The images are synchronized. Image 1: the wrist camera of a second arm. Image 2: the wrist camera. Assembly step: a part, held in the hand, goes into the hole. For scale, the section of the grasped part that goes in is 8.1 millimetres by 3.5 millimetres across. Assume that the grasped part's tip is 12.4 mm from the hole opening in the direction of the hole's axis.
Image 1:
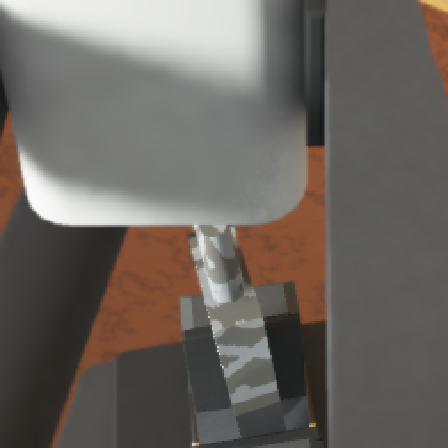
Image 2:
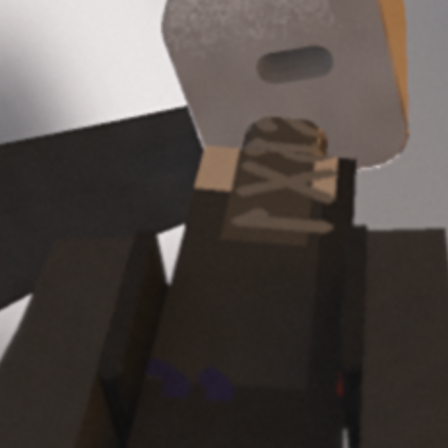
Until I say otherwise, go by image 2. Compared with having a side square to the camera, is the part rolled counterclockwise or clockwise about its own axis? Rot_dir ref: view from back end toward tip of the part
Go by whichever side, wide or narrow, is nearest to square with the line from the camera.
Counterclockwise
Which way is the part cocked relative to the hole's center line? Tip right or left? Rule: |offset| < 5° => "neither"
neither
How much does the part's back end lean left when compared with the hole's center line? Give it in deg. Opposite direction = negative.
1
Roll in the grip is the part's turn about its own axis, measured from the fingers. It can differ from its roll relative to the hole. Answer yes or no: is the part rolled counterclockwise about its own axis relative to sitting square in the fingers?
No
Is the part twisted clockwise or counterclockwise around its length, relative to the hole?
Clockwise
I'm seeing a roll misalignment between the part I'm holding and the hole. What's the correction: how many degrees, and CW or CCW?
17° CCW
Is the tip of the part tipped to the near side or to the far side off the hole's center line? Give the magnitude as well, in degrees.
Far side, 6°
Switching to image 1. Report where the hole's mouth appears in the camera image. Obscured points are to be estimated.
(202, 125)
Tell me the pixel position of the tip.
(209, 215)
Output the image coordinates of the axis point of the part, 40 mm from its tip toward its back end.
(260, 431)
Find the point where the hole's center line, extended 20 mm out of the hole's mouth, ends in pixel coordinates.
(213, 263)
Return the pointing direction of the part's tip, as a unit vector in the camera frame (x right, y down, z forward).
[-0.10, -0.79, -0.60]
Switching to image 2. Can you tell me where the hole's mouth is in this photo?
(295, 65)
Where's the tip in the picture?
(287, 130)
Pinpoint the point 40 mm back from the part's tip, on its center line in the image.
(249, 388)
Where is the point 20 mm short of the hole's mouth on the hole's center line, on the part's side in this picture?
(283, 175)
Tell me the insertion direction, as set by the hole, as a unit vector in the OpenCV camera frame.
[-0.04, -0.70, 0.72]
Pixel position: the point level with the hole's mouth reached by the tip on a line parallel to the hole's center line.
(294, 65)
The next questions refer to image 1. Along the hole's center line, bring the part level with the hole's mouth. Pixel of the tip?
(202, 125)
